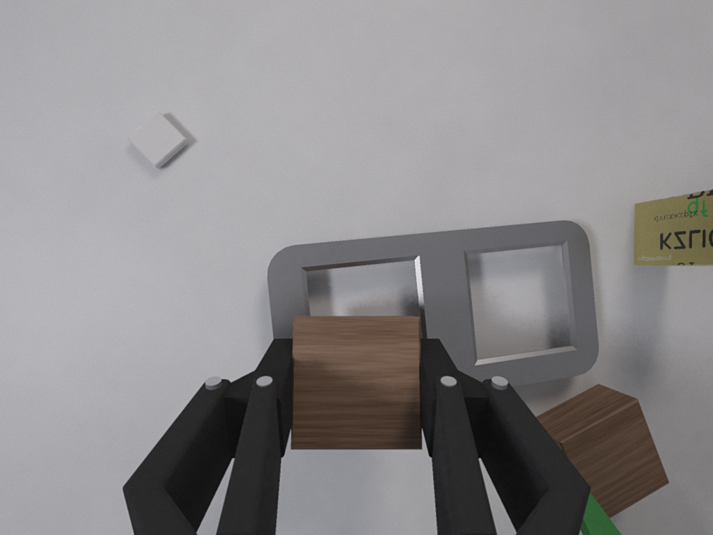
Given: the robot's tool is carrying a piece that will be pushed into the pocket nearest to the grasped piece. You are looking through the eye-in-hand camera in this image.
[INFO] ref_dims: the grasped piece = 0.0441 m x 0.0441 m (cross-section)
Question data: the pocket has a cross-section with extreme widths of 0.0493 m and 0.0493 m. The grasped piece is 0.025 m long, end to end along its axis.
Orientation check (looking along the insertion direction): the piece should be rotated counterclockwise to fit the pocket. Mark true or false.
True
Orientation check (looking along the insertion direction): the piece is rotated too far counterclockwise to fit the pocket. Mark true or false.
False
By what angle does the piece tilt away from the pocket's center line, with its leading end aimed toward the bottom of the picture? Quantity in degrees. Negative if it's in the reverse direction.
6.4
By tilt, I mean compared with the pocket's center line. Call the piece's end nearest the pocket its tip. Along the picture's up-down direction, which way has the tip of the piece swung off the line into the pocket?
Downward
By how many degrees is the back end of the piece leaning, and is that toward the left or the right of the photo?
9.0°, toward the left.
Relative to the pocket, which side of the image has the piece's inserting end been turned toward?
Right
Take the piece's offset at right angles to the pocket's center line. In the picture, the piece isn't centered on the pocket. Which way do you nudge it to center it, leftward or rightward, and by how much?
Rightward, 7.1 mm
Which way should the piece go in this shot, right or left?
It should go right.
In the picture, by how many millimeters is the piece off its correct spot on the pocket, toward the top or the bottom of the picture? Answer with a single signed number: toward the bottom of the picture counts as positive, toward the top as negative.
+17.9 mm
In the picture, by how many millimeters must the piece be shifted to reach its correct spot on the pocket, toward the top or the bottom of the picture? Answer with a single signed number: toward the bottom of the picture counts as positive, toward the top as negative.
-17.9 mm
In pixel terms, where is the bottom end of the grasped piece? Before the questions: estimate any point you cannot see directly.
(356, 370)
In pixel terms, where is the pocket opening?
(367, 321)
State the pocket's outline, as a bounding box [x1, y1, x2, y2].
[305, 260, 426, 384]
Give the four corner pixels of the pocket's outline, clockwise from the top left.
(305, 271), (415, 260), (426, 368), (317, 384)
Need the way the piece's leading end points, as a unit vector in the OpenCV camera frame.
[0.00, 0.11, 0.99]
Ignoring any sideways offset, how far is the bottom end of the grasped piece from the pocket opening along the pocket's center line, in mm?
Hard to tell when looking along the axis: roughly 7 to 25 mm. A side view would settle it.
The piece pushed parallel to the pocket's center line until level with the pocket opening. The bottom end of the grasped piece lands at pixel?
(351, 362)
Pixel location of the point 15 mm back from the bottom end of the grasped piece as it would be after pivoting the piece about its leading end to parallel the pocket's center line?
(363, 381)
